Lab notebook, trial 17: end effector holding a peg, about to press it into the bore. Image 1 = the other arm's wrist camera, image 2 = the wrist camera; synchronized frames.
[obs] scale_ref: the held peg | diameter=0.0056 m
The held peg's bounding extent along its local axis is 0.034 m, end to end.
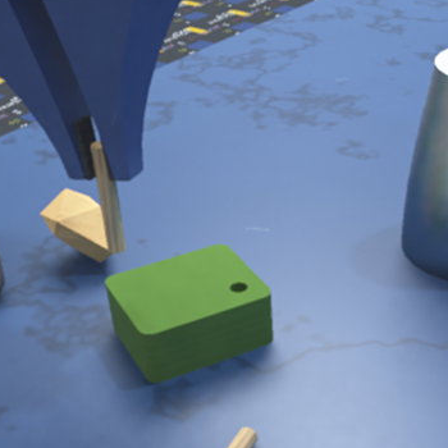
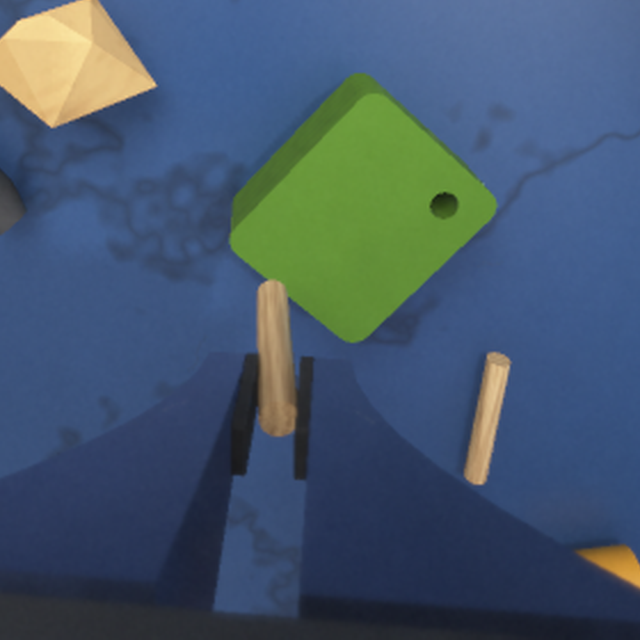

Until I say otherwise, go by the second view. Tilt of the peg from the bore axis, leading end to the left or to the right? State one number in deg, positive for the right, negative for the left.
-1
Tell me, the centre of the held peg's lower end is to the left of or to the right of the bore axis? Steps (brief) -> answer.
Leading end at (272, 294), bore at (444, 205)
Gap along the axis ≈ 14.6 mm
Pushed straight in, it lands at (270, 256)
Its miss has a component of 181.3 px to the left
Scale that way ≈ 4.92 px/mm
Offset = 181.3 / 4.92 = 36.8 mm
So: left
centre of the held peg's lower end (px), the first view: (117, 249)
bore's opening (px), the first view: (238, 287)
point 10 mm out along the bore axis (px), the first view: (236, 260)
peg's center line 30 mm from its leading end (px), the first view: (102, 158)
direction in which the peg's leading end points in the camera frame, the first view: [0.02, 0.81, 0.58]
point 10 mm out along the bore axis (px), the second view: (458, 227)
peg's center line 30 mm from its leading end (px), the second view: (277, 398)
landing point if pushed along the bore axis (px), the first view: (123, 288)
